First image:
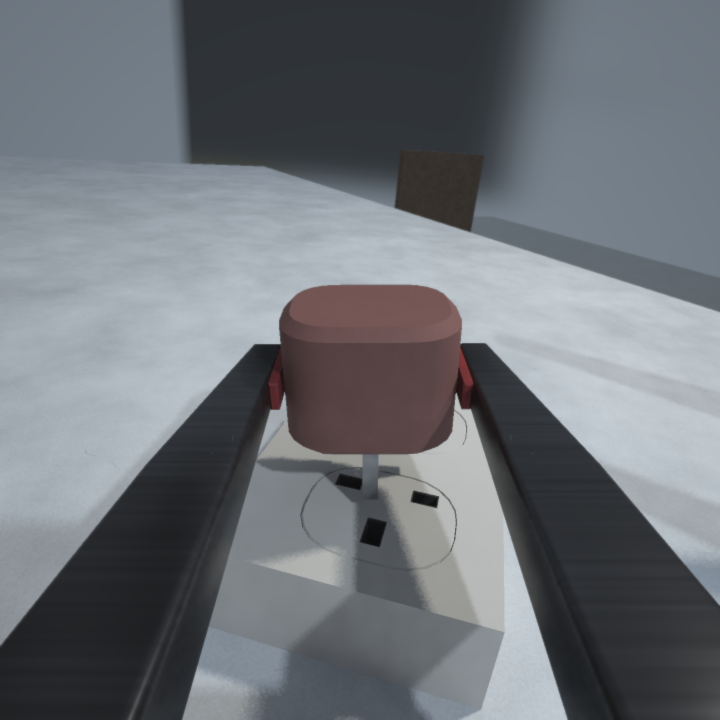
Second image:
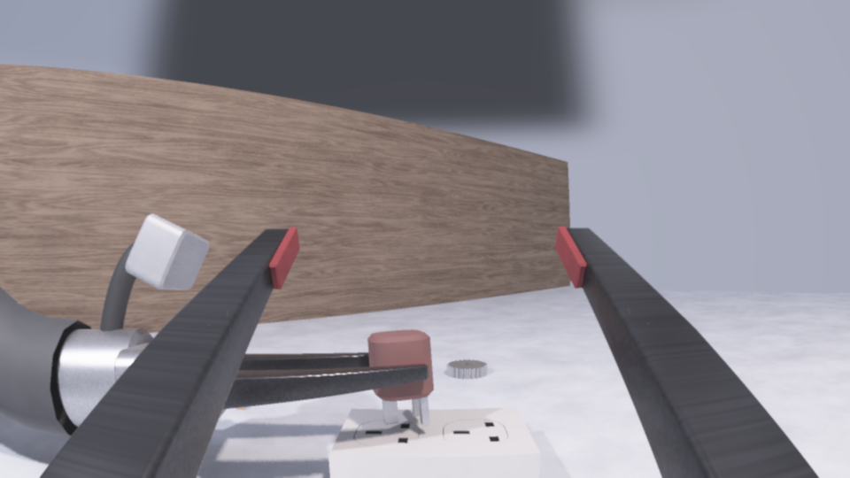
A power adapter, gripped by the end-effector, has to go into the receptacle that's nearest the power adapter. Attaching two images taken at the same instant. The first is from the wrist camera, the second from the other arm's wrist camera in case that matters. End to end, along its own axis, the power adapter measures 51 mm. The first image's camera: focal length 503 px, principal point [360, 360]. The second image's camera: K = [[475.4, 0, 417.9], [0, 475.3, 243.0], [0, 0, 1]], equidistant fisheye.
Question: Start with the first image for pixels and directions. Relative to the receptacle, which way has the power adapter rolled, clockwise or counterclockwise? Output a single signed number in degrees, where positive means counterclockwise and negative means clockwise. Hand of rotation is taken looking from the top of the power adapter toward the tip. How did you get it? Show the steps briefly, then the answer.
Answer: Across its tip, its midline runs from [320, 472] to [420, 472]
Matched to the receptacle, that would run from [322, 464] to [419, 480]
So it's rolled about 14° counterclockwise
Answer: +14

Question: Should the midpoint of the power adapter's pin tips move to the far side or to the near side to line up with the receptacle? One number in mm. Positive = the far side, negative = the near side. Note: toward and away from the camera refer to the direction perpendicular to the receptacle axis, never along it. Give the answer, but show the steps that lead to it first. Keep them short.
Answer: The first image: tip at [370, 472], receptacle at [379, 512]
The second image: tip at [404, 421], receptacle at [387, 432]
Let g be the gap along the axis, d the offset away from the first image's camera, and s the offset to the right in the first image
s ≈ -4.0 mm
In the first image it looks 10.4 mm out along the axis: 0.75 g + 0.66 d + 0.01 s = 10.4
In the second image it looks 10.1 mm across the axis (right is positive): 1.0 d + 0.04 s = 10.1
Solving: g = 4.9 mm, d = 10.3 mm
Answer: -10.3

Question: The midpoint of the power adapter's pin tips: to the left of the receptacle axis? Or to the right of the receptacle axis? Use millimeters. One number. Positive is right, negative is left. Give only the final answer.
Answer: -4.0

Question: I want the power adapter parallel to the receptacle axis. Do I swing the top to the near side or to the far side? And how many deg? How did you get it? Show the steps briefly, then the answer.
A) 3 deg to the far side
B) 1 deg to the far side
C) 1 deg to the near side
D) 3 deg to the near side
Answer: Tip at [370, 472]
50 mm back along its center line: [370, 307]
If it were straight, that would be at [388, 305]
The difference has a component of 3.7 px to the near side
At about 1.37 px/mm, that's 3.7 / 1.37 = 2.7 mm
Its top leans asin(2.7 / 50) = 3° that way, so its tip points to the far side
Answer: A

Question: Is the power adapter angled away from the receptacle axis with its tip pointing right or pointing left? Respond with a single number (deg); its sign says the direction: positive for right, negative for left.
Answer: +5

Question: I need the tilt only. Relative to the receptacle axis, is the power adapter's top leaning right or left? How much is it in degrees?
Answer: Left, 5 deg
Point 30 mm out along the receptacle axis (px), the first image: [392, 417]
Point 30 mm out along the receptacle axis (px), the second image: [385, 382]
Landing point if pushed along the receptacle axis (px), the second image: [404, 429]
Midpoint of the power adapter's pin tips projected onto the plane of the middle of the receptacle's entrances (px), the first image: [368, 485]

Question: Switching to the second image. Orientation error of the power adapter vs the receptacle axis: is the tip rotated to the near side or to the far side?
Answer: Near side

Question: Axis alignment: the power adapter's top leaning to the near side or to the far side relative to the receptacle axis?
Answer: Far side
